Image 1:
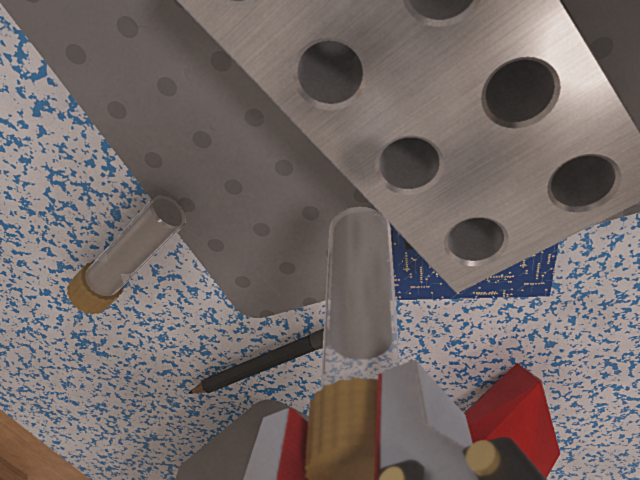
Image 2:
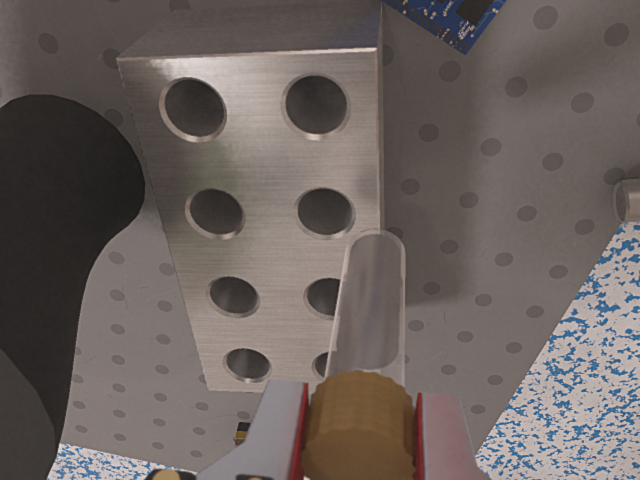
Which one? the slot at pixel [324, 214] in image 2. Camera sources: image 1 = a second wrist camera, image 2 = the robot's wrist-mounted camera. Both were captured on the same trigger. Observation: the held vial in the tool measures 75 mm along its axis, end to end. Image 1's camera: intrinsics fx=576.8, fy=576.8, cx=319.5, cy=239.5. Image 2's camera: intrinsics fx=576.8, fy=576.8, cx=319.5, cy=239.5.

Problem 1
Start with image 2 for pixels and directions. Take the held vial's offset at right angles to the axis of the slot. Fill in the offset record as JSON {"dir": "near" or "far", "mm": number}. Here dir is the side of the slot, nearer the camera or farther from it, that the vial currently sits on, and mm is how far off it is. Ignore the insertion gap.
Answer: {"dir": "near", "mm": 1}
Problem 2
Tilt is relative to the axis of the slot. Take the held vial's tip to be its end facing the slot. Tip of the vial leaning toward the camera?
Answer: No
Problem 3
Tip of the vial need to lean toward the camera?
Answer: Yes
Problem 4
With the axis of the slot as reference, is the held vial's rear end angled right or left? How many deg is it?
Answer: 1° left
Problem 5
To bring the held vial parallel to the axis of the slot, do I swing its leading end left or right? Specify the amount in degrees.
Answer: 1° left
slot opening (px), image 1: [409, 166]
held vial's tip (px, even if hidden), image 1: [359, 228]
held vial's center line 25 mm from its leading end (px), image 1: [360, 289]
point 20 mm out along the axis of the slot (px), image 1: [411, 203]
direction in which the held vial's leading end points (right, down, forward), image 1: [0.05, -0.65, 0.76]
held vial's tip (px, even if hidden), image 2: [375, 252]
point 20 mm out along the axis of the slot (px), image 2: [317, 250]
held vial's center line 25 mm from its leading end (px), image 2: [371, 303]
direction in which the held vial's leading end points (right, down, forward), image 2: [0.13, -0.53, 0.84]
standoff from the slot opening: 19 mm
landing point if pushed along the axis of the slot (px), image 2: [377, 217]
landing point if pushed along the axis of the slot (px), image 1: [362, 192]
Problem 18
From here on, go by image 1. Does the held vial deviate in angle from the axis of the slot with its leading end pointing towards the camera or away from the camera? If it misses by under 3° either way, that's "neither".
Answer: neither
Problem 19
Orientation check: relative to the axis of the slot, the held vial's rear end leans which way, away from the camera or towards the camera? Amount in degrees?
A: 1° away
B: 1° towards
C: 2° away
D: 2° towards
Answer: C
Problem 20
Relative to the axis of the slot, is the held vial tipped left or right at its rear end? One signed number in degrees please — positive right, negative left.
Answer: 3
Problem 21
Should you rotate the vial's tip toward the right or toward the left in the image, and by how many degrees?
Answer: Toward the right, 3°
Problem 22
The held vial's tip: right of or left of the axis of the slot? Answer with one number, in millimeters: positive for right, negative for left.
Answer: -15
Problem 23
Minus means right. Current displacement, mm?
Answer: 15 mm
